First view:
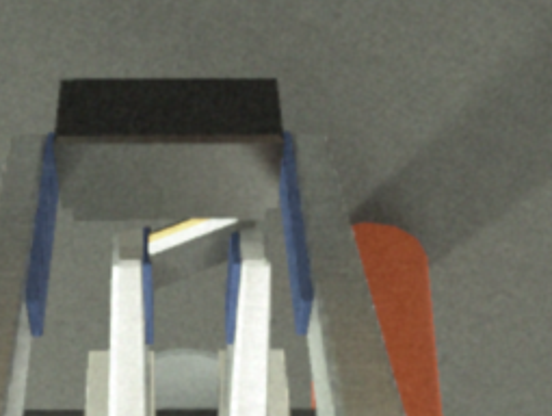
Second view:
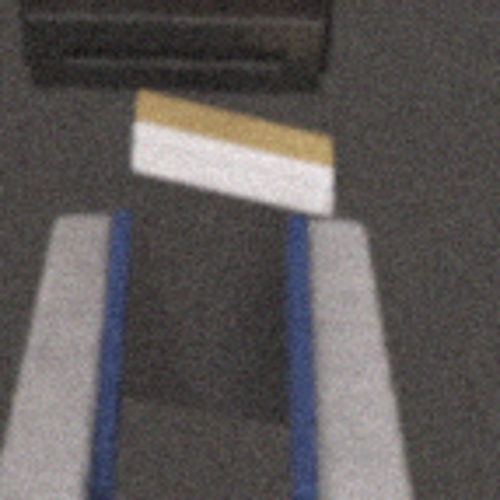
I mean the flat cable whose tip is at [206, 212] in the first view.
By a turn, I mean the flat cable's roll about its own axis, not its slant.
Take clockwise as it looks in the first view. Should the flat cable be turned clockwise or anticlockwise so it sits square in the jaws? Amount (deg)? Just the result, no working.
22° clockwise

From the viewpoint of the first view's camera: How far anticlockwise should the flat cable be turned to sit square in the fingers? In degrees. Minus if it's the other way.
-22

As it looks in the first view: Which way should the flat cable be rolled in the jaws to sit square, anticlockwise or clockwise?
Clockwise
